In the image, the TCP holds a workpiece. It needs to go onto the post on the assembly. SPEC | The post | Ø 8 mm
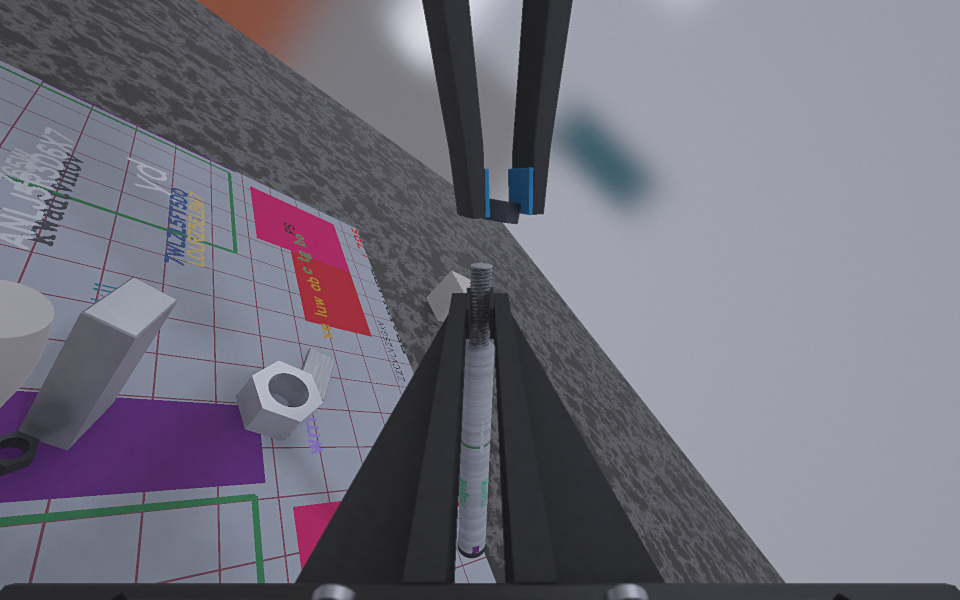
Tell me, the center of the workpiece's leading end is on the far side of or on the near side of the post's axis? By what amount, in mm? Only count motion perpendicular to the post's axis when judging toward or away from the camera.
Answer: 2 mm to the far side
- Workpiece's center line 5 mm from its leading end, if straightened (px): [496, 205]
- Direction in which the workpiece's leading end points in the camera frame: [-0.17, 0.96, 0.23]
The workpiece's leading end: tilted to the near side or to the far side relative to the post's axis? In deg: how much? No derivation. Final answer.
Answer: 3° to the near side
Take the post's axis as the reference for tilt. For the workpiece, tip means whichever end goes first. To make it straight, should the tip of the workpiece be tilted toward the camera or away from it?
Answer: The tip should be tilted 3° away from the camera.
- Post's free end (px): [481, 265]
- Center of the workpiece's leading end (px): [496, 220]
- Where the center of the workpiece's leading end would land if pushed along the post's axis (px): [494, 264]
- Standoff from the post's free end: 15 mm
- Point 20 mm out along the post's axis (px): [483, 206]
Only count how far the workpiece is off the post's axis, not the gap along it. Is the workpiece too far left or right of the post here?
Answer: right
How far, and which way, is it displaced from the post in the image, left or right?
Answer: 5 mm right
